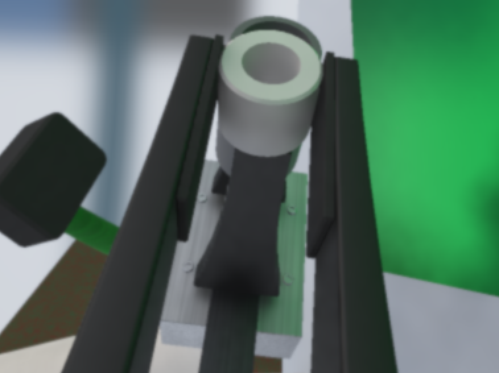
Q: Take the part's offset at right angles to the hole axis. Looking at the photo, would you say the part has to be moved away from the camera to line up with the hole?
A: Yes
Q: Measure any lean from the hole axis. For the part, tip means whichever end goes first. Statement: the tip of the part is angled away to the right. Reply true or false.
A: true
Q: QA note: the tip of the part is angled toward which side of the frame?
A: Right
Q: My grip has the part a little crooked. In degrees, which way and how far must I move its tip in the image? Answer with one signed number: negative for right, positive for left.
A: 2°
